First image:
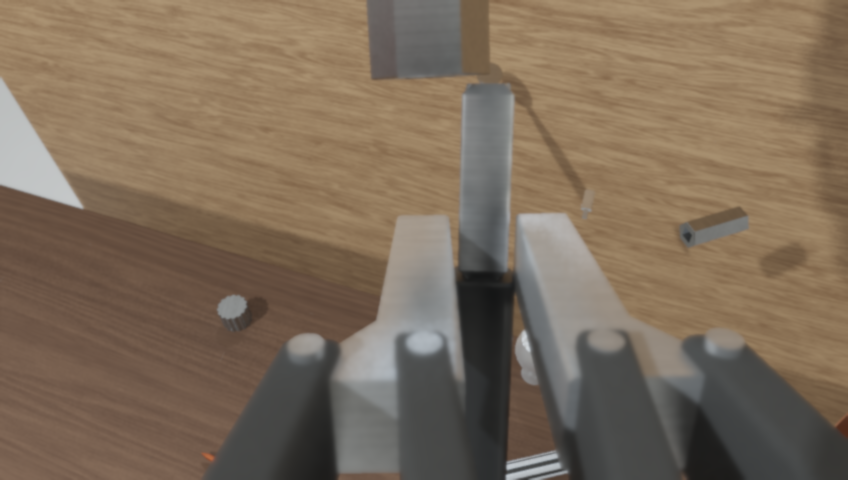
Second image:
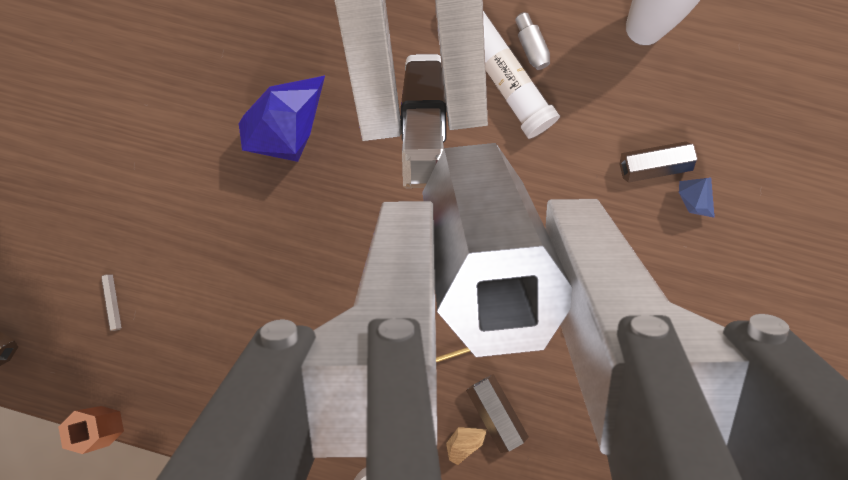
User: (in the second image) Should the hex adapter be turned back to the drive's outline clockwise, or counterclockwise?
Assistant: clockwise
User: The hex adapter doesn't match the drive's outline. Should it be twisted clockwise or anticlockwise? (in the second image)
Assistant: clockwise
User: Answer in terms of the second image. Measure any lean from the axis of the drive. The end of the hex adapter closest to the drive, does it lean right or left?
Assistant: It leans left.
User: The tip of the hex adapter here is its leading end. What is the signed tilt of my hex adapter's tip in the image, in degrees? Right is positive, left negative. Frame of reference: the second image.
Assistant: -3°
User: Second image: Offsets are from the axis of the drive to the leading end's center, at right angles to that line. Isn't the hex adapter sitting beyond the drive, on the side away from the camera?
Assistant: Yes
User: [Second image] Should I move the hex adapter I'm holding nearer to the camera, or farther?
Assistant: I should move it nearer.
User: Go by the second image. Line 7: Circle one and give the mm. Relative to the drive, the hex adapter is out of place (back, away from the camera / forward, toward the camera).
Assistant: Back, away from the camera, 4.0 mm
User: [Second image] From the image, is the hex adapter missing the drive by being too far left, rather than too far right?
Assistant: No
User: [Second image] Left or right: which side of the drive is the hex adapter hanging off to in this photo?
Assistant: right
